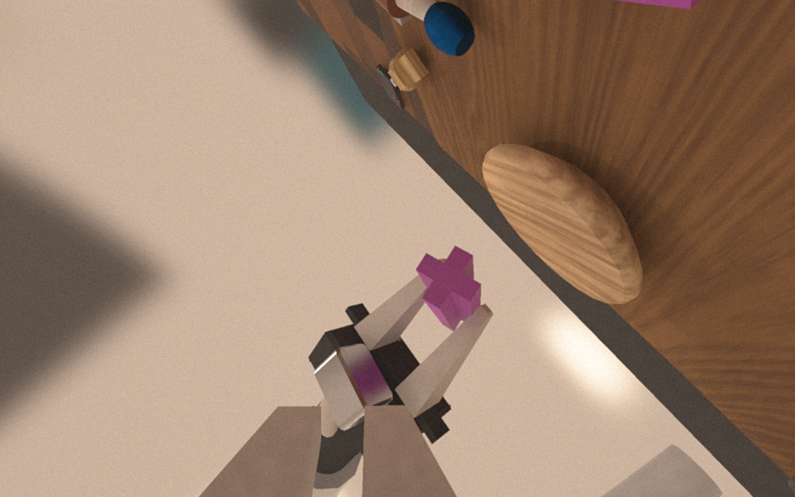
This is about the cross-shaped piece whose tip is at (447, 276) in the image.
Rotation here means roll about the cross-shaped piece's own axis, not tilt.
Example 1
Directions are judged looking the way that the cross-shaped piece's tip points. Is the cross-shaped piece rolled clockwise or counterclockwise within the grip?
clockwise
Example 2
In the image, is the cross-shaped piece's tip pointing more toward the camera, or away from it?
toward
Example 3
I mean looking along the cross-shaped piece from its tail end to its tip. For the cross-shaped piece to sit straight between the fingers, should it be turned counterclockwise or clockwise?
counterclockwise
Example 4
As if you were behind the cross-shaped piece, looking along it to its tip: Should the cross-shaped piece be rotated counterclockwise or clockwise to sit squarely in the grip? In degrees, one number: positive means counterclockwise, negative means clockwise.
+20
